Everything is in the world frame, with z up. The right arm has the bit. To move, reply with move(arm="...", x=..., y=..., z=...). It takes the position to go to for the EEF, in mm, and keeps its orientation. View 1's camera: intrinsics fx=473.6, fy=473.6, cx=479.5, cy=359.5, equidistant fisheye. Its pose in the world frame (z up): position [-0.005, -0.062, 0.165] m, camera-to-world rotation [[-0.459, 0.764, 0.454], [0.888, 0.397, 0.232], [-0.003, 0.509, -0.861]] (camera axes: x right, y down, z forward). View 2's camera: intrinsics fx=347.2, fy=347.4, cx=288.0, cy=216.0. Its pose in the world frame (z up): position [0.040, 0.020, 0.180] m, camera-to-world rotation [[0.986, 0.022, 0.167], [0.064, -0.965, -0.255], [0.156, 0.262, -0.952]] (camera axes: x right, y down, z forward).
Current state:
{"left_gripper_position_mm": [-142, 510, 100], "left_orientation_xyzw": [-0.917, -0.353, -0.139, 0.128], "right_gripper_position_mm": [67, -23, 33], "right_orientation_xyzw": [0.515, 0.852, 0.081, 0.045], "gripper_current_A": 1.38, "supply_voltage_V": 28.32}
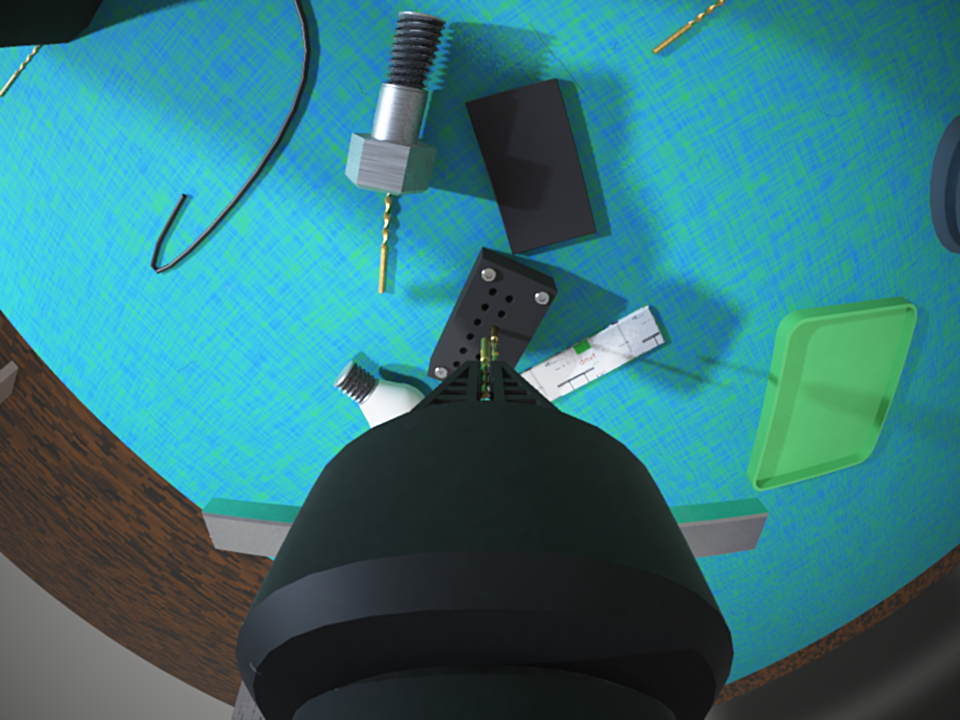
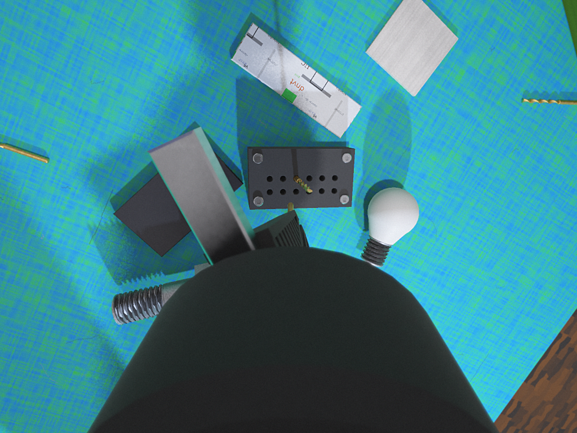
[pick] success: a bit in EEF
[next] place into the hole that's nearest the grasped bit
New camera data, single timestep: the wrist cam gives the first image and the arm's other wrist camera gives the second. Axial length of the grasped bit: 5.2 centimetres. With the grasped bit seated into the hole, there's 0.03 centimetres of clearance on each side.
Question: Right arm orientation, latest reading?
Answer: [0.515, 0.852, 0.081, 0.045]

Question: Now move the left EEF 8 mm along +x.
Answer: move(arm="left", x=-134, y=510, z=100)
